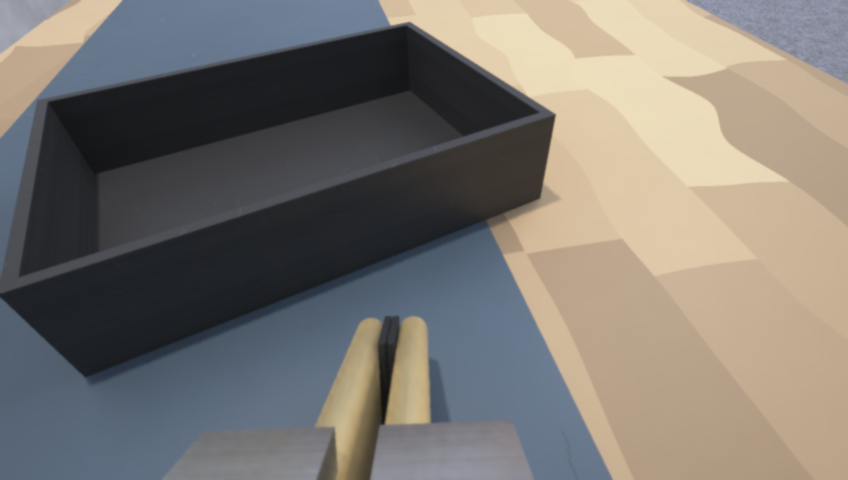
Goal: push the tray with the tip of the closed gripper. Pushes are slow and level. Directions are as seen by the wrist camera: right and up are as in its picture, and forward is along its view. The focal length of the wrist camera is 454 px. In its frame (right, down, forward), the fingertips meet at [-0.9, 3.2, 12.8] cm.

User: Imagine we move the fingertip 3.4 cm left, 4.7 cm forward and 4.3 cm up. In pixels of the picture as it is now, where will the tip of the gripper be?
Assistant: [313, 212]

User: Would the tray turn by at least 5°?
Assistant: No.
